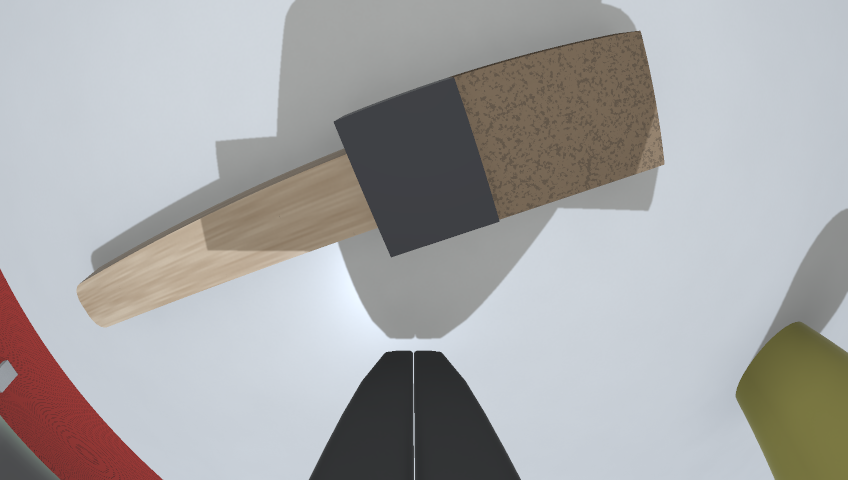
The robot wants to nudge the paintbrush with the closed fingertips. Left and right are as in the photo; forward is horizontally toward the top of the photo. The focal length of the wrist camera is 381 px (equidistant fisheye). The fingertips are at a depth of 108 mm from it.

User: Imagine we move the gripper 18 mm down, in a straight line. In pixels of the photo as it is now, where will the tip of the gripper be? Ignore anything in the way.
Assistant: (413, 319)

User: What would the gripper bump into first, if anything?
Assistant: The table
